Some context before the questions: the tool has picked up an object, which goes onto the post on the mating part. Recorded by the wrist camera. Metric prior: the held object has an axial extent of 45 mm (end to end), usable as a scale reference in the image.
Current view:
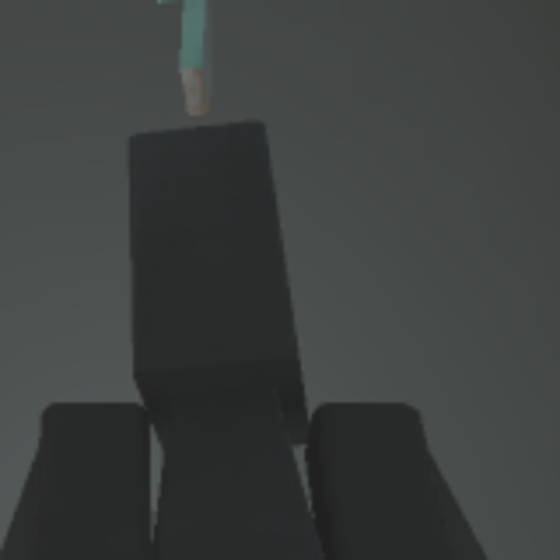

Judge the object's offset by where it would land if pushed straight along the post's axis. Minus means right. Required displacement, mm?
1 mm

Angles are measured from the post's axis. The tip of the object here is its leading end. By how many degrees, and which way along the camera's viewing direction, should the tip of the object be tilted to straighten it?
4.5° away from the camera

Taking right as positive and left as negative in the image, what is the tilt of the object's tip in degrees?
-5.8°

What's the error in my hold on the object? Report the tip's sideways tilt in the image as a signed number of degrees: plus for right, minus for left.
-5.8°

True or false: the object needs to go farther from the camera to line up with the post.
True
